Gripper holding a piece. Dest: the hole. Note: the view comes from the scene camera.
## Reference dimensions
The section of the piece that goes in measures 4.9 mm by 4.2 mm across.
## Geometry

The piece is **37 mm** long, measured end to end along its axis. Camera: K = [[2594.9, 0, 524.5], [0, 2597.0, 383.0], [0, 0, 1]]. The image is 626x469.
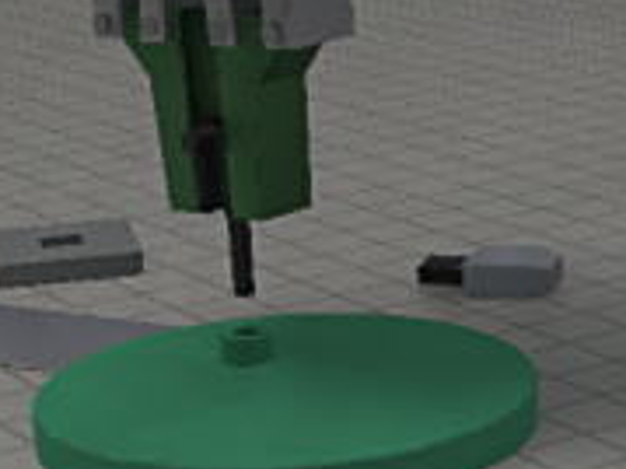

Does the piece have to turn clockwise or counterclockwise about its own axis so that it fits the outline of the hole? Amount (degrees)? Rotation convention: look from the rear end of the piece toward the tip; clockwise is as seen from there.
Hard to tell from this view: probably between 23° clockwise and 46° counterclockwise. A closer look or another angle would help.

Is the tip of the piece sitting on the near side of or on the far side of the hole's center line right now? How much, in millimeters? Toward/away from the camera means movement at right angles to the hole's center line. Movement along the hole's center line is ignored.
Unclear from this view: somewhere between 3.0 mm to the near side and 8.0 mm to the far side. I'd look again from closer, or from another side.

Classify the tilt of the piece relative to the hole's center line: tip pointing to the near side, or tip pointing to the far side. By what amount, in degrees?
Hard to tell from this view: probably between 19° to the near side and 17° to the far side. I'd look again from closer, or from another side.

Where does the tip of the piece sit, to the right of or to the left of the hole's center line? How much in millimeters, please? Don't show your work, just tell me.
Right, 0.1 mm

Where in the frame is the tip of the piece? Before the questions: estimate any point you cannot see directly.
[244, 295]

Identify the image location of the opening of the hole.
[246, 332]

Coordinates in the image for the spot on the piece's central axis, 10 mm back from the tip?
[240, 248]

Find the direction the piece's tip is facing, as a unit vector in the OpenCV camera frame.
[0.04, 0.95, 0.31]

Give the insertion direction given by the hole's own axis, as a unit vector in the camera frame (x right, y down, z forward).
[0.04, 0.95, 0.31]

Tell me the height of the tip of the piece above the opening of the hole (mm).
7.9 mm

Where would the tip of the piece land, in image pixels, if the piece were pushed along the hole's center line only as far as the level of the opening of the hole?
[246, 332]
